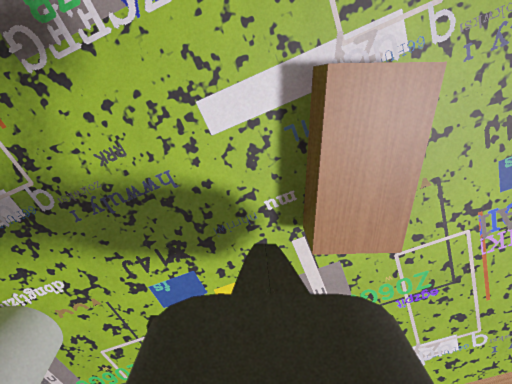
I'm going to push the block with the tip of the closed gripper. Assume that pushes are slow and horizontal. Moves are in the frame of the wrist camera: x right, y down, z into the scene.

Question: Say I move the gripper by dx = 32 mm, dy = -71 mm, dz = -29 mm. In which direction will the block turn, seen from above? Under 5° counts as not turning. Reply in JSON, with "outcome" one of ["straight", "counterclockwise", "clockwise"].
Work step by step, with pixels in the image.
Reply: The push goes from (264, 247) to (329, 121).
In the image, it goes mostly up.
The center of mass is at (358, 162). Projected to the push's height, it's at (365, 168).
The push's line passes left of the center of mass.
Pushing up, left of the center of mass, turns it clockwise.
Answer: {"outcome": "clockwise"}

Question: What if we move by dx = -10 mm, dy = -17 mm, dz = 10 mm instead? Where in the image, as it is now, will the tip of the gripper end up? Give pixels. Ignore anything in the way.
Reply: (248, 219)

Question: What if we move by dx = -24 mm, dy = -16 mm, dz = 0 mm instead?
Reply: (226, 222)
